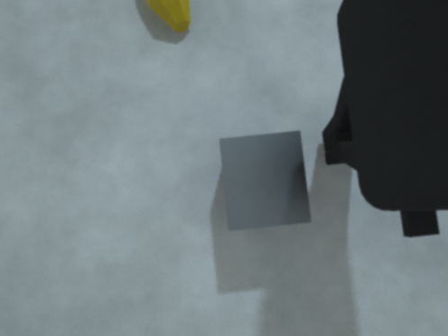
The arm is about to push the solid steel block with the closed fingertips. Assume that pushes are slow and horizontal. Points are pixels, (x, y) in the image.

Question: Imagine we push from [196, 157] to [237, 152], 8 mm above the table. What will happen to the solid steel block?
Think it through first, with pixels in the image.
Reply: In the image, it goes mostly right.
The center of mass is at [263, 183].
The push's line passes above the center of mass.
Pushing right, above the center of mass, turns it clockwise.
Answer: It slides, and turns clockwise by about 15° (seen from above).
